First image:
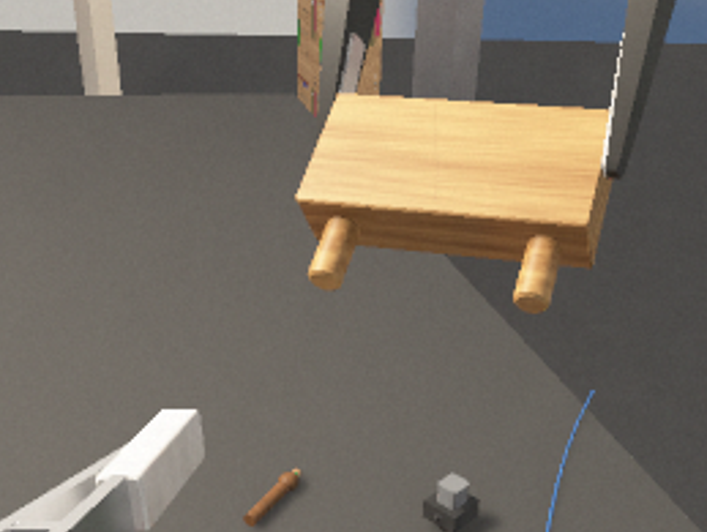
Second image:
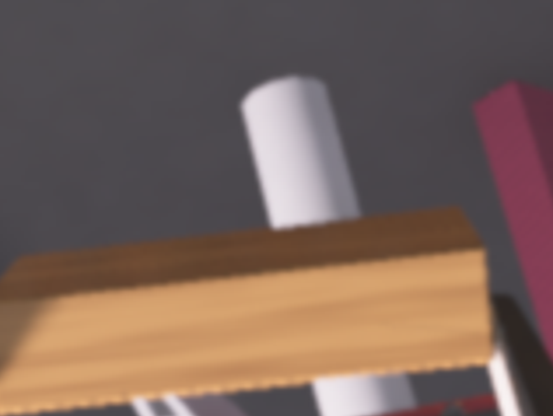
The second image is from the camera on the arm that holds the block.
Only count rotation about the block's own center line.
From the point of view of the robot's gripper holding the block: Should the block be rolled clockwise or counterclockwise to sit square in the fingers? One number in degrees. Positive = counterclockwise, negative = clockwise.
-6
